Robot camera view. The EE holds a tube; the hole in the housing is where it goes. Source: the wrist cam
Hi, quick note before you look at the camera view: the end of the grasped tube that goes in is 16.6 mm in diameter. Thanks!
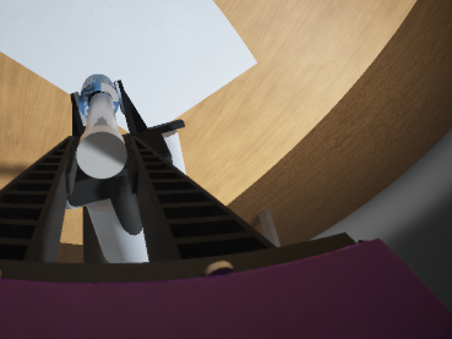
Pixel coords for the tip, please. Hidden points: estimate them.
[101, 103]

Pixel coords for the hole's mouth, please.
[98, 102]

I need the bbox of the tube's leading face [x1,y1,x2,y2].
[91, 93, 111, 113]

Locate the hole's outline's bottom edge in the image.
[98, 113]

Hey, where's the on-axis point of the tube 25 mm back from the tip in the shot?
[101, 111]

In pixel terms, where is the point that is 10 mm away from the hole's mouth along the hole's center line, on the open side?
[98, 105]

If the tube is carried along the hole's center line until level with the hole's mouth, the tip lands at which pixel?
[101, 102]

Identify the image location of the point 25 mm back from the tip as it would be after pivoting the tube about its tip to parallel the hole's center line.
[102, 111]

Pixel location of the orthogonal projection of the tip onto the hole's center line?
[98, 103]

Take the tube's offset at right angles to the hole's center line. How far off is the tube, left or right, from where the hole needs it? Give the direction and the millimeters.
1.9 mm right

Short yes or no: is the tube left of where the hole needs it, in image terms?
No
